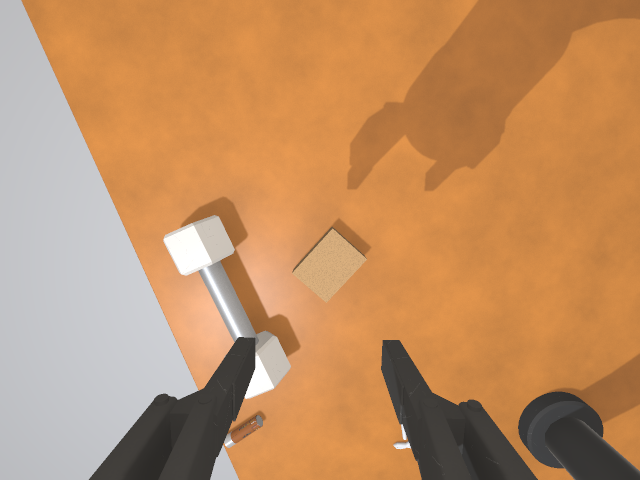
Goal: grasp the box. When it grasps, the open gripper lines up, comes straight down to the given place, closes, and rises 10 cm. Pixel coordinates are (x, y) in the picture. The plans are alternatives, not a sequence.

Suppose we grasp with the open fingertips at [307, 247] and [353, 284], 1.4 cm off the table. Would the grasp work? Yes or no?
Yes

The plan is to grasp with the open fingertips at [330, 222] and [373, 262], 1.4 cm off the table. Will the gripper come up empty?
No

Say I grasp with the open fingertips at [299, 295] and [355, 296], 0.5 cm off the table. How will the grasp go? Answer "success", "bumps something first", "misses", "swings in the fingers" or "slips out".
slips out
